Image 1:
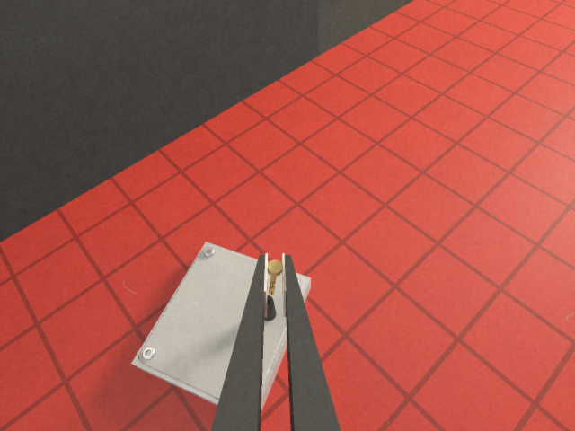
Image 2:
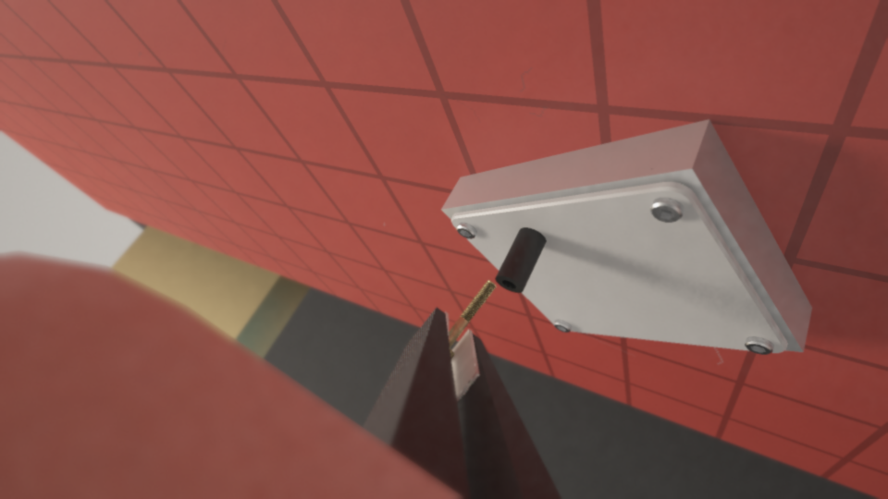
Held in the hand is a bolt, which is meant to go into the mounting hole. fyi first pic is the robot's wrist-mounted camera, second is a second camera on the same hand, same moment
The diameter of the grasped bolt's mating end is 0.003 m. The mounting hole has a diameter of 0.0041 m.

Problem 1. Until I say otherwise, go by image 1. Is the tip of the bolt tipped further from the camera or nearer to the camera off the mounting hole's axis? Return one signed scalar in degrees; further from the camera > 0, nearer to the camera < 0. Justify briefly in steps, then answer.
Tip at (271, 292)
20 mm back along its center line: (274, 271)
If it were straight, that would be at (267, 275)
The difference has a component of 2.0 px further from the camera
At about 1.94 px/mm, that's 2.0 / 1.94 = 1.0 mm
Its tail end leans asin(1.0 / 20) = 3° that way, so its tip points nearer to the camera
So: -3
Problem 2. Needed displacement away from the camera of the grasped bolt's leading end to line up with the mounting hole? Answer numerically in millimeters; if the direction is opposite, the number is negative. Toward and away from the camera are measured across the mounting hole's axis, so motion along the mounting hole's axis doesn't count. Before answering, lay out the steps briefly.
Image 1: tip at (271, 292), mounting hole at (265, 302)
Image 2: tip at (491, 283), mounting hole at (509, 284)
Let g be the gap along the axis, d the offset away from image 1's camera, and s the offset to the right in image 1
s ≈ 4.0 mm
In image 1 it looks 3.9 mm out along the axis: 0.39 g + 0.92 d - 0.03 s = 3.9
In image 2 it looks 1.9 mm out along the axis: 0.92 g + 0.39 d - 0.02 s = 1.9
Solving: g = 0.4 mm, d = 4.2 mm
So: -4.2
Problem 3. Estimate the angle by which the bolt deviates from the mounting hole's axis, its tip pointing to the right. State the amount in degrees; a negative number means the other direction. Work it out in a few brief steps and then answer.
Tip at (271, 292)
20 mm back along its center line: (274, 271)
If it were straight, that would be at (267, 275)
The difference has a component of 7.4 px to the right
At about 2.16 px/mm, that's 7.4 / 2.16 = 3.4 mm
Its tail end leans asin(3.4 / 20) = 10° that way, so its tip points to the left
So: -10
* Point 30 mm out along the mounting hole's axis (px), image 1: (258, 276)
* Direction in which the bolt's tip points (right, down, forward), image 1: [-0.10, 0.65, 0.76]
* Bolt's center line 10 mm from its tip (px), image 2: (470, 312)
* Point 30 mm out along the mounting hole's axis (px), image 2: (458, 387)
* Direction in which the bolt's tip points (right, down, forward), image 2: [0.60, -0.73, 0.33]
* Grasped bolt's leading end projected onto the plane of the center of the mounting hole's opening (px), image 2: (492, 282)
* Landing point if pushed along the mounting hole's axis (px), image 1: (271, 292)
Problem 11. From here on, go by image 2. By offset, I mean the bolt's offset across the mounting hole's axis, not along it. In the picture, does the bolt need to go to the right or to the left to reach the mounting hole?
It needs to go to the right.
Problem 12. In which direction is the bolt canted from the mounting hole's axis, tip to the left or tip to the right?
Right
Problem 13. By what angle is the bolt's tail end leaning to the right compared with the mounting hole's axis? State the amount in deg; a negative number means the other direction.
-10
